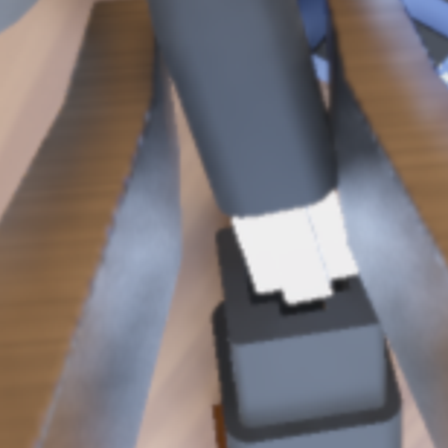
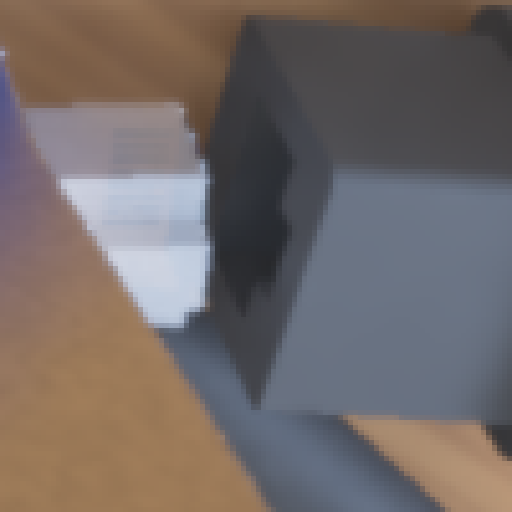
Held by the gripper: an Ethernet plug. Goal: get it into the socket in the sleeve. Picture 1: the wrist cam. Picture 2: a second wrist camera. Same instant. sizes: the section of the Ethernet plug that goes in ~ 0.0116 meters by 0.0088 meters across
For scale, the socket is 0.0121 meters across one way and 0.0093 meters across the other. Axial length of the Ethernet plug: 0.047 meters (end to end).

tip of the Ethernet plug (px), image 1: (305, 261)
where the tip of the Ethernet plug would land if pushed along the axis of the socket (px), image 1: (307, 290)

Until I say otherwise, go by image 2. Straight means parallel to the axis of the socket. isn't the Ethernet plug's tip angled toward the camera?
yes

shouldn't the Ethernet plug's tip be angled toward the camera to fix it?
no
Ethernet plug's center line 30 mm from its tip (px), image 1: (244, 69)
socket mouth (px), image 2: (251, 206)
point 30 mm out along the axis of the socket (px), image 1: (279, 89)
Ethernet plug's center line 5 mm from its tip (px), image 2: (101, 216)
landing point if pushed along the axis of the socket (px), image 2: (268, 220)
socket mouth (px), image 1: (295, 273)

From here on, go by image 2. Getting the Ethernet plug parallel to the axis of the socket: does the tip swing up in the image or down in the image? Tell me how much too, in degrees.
down, 6°

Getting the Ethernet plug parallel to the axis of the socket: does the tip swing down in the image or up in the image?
down
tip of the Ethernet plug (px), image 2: (185, 214)

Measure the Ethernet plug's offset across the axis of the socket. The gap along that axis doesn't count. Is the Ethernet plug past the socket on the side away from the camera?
No

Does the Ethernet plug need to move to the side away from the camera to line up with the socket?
Yes
